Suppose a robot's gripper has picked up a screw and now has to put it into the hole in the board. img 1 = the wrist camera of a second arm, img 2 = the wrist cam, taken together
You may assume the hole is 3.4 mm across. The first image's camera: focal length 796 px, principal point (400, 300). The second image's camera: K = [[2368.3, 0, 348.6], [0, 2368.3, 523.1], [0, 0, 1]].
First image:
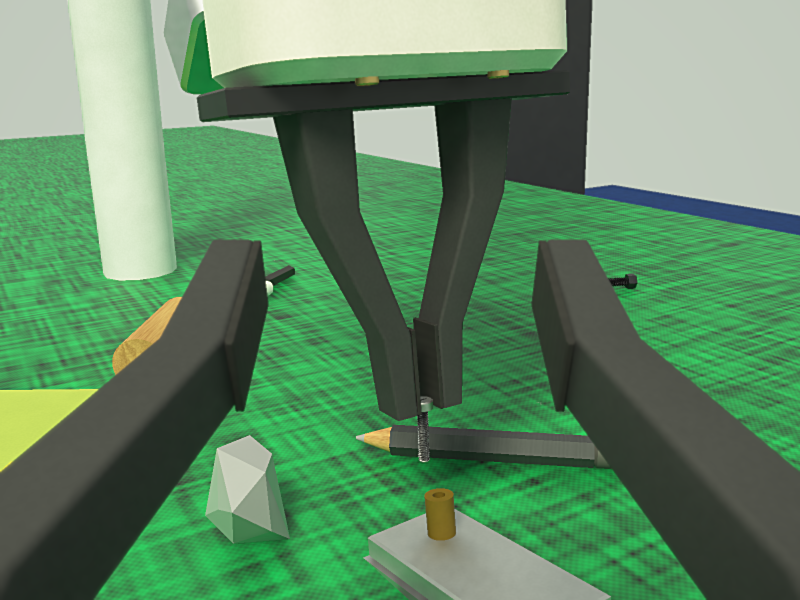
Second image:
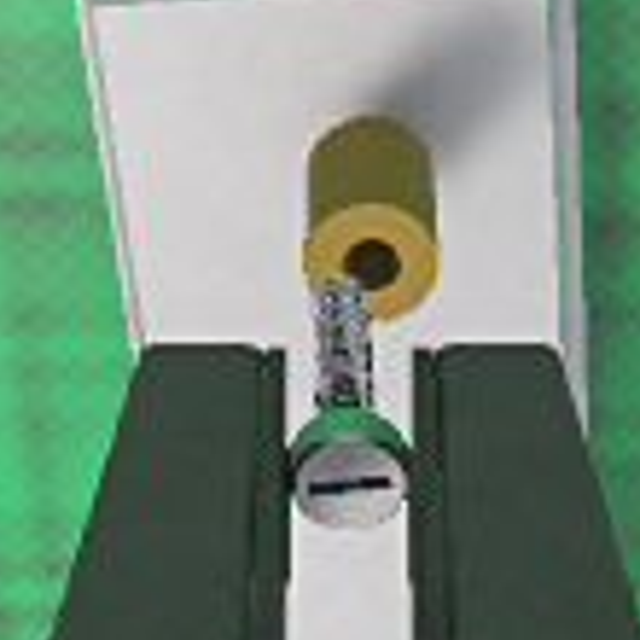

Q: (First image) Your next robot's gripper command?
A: Swing the screw's back end 2 deg left, pivoting on its leading end. Shift the screw 3.1 mm right and 2.0 mm towards the camera. Then slide it straight in.

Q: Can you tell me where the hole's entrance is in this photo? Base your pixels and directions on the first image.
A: (438, 494)

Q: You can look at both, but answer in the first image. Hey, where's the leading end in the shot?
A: (424, 459)

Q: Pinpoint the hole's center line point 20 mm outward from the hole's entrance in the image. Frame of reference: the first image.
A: (433, 423)

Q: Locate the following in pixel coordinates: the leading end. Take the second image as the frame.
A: (339, 298)

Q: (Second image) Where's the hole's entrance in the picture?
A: (371, 265)

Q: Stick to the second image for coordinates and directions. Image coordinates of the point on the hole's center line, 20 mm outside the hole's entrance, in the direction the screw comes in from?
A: (374, 462)

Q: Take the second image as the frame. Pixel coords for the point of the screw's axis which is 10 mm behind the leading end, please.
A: (345, 404)

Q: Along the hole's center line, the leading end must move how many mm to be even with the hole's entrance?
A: 9.4 mm

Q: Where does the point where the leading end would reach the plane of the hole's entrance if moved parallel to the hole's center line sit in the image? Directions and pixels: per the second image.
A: (340, 213)

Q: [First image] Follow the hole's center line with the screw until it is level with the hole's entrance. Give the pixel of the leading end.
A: (426, 492)

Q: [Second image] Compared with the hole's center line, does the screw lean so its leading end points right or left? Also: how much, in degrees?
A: 2 deg left

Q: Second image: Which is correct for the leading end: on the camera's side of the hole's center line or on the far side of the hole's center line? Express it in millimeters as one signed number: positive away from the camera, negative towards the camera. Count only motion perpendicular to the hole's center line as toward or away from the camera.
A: -3.3

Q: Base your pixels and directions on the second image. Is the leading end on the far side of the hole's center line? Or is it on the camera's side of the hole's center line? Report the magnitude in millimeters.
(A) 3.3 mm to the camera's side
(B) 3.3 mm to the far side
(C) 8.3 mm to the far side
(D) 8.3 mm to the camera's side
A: A
